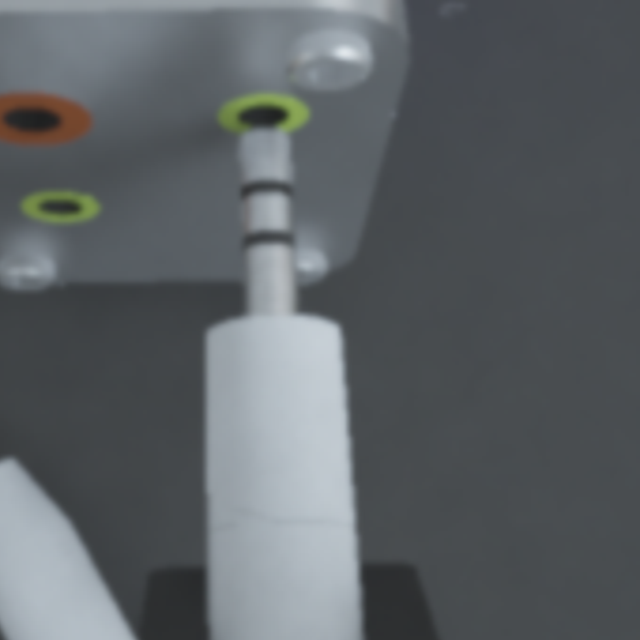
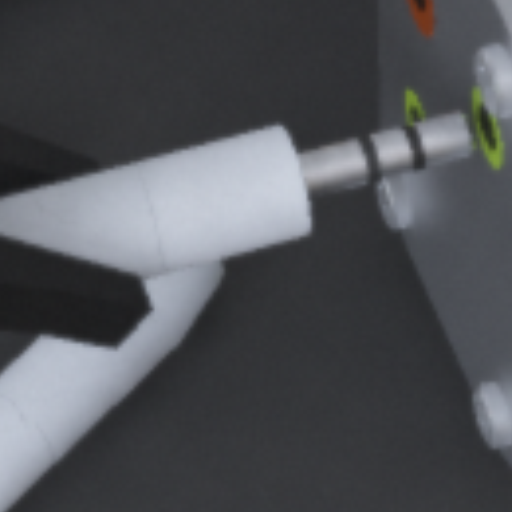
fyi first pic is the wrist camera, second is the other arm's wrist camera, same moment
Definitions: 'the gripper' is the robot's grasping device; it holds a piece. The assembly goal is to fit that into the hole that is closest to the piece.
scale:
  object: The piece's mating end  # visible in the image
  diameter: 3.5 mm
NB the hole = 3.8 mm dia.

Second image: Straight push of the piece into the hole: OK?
Yes. It's lined up and straight, so guide it straight in.
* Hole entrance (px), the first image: (263, 115)
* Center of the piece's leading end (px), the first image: (264, 132)
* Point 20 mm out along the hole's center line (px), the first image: (276, 412)
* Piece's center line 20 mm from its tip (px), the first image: (277, 436)
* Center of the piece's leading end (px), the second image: (470, 131)
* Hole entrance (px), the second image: (487, 127)
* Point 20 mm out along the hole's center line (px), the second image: (233, 196)
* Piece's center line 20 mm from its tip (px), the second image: (215, 200)
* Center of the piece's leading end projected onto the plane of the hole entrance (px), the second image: (487, 127)
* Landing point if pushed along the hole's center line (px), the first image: (263, 115)
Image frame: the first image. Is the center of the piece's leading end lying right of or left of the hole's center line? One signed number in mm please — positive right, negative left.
0.0
